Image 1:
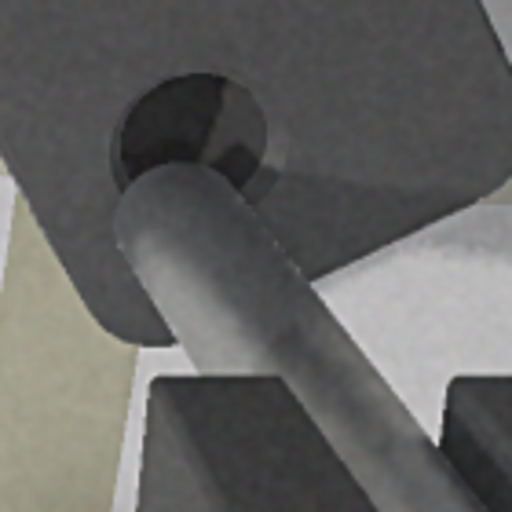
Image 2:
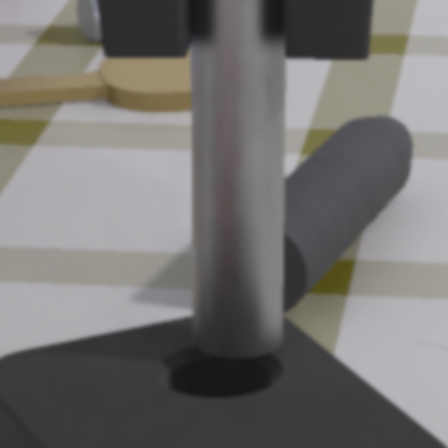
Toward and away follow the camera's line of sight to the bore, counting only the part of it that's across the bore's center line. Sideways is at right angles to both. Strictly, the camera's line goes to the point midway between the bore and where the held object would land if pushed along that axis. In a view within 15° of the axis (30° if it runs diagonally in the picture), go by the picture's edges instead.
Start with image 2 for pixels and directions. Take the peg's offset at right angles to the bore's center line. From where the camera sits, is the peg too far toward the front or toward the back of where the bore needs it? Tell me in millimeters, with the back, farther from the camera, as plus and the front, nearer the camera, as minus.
+4.9 mm
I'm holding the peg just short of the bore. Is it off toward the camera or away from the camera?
It's off away from the camera.
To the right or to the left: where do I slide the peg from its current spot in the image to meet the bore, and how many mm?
To the left, 1.8 mm
